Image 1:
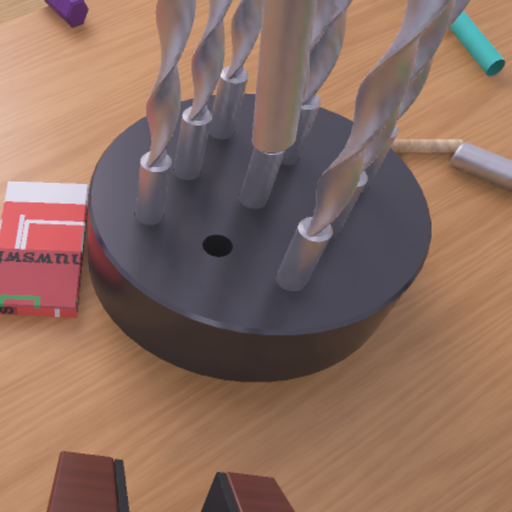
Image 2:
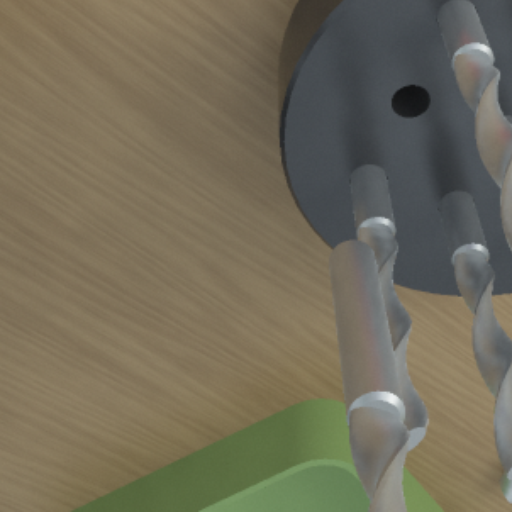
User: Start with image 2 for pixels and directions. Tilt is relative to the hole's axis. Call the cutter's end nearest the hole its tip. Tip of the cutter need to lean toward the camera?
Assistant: Yes
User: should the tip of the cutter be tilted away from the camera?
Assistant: no
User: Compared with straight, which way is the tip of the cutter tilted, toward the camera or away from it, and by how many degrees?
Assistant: Away from the camera, 11°
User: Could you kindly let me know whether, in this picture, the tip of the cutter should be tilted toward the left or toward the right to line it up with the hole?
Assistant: The tip should be tilted toward the right.
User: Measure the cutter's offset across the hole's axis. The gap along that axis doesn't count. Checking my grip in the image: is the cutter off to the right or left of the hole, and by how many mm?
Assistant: Left, 17 mm
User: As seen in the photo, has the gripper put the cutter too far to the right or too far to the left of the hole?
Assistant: It has put it too far to the left.
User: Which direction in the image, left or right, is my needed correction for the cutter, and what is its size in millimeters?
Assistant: Right, 17 mm
